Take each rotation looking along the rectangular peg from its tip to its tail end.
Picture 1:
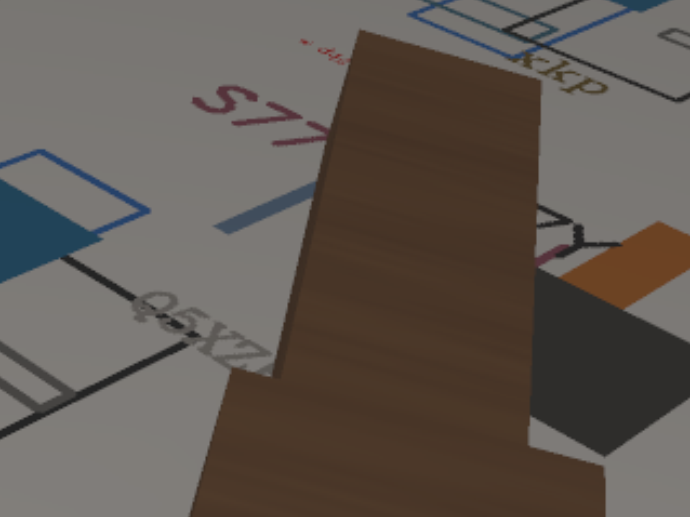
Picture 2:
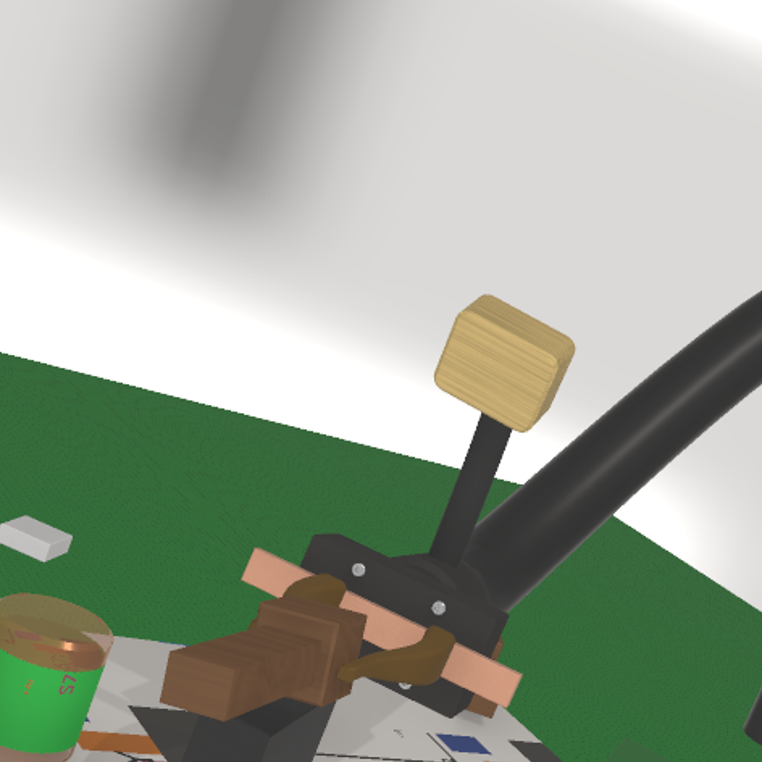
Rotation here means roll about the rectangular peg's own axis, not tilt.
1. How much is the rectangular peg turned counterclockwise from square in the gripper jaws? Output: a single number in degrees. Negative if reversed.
11
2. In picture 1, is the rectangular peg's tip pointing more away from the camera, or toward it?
Away
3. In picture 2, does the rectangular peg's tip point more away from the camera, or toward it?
Toward
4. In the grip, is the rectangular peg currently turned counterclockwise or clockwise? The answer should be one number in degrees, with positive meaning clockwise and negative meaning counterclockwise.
-11
